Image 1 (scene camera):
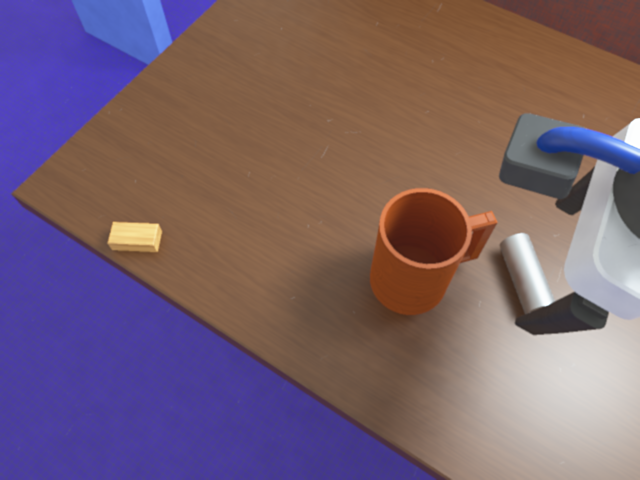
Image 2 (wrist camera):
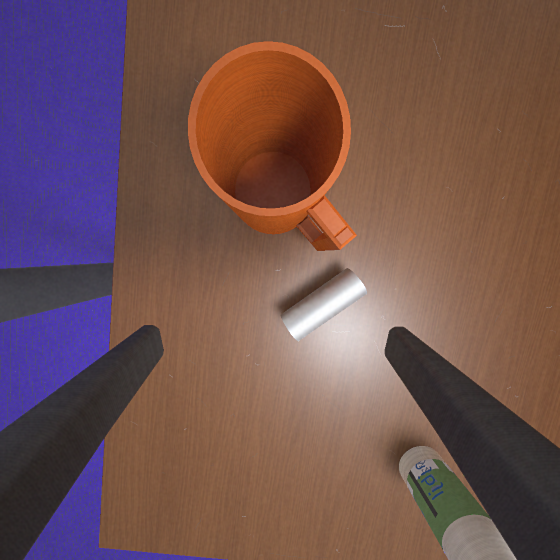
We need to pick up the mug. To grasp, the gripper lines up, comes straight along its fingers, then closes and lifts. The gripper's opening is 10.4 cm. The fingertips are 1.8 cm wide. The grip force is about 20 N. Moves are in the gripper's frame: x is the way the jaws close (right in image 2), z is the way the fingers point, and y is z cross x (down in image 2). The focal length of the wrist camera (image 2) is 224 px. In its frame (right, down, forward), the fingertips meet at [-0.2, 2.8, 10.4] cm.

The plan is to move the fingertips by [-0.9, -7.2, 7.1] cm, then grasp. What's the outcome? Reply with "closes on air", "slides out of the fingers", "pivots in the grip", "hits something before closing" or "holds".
holds

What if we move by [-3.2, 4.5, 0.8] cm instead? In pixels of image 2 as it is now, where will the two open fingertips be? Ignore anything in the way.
[125, 397] and [309, 397]

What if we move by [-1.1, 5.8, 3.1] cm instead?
[181, 381] and [333, 382]
